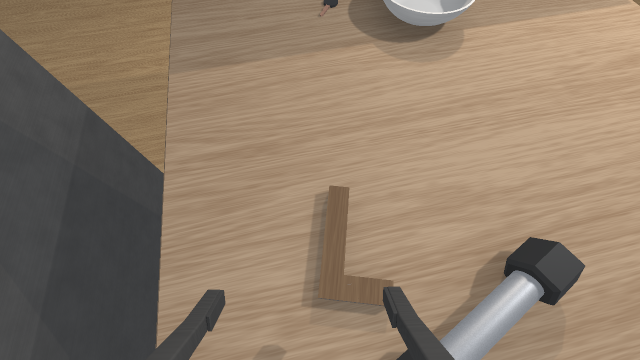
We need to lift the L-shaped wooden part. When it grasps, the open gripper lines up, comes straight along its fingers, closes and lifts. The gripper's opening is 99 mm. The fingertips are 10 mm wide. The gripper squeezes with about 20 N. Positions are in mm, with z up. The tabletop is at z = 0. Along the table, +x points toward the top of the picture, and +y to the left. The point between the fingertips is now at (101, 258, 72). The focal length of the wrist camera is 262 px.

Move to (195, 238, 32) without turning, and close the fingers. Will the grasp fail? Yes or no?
Yes

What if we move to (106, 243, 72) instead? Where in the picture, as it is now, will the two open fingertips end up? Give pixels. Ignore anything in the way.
(249, 288) and (405, 286)

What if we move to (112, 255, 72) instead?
(232, 278) and (386, 276)

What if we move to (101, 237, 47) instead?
(266, 298) and (404, 296)

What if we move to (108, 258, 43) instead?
(239, 288) and (373, 286)

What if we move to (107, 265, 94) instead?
(202, 282) and (378, 279)

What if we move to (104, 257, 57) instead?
(234, 293) and (379, 290)

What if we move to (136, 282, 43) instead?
(214, 249) and (340, 247)
